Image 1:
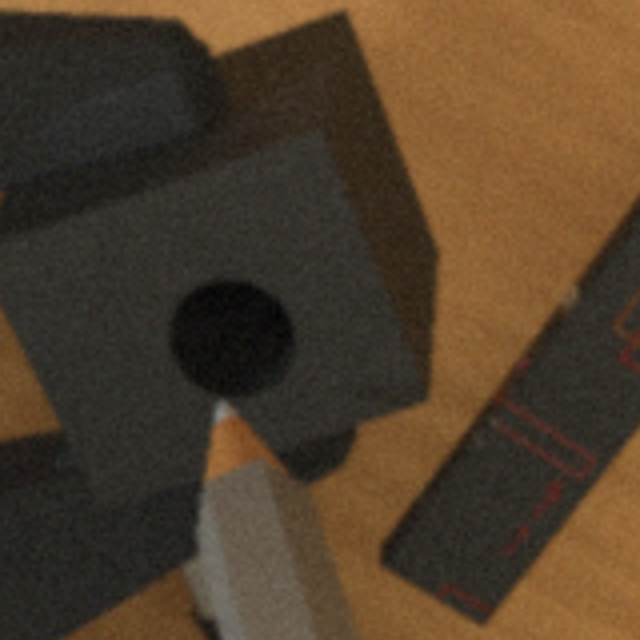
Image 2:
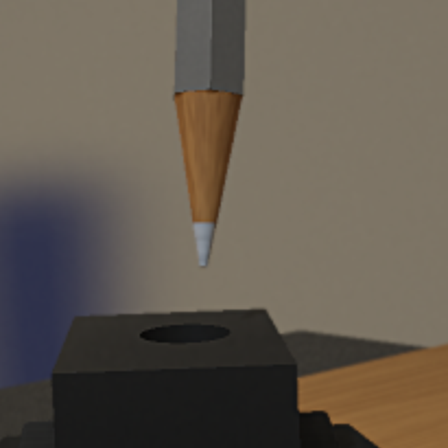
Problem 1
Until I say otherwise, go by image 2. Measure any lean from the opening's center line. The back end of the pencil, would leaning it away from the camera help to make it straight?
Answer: No

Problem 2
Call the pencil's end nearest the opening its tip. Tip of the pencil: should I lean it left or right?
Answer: Right.

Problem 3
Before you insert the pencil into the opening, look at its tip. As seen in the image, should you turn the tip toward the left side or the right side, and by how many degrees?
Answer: The right side, 4.1 degrees

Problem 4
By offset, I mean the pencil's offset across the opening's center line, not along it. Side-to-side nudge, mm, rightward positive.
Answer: -2 mm

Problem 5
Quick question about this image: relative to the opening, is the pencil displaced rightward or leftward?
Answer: It's displaced rightward.

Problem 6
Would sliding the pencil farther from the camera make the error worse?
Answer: No

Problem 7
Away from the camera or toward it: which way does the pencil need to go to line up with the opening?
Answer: away

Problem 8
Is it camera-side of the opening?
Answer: Yes.
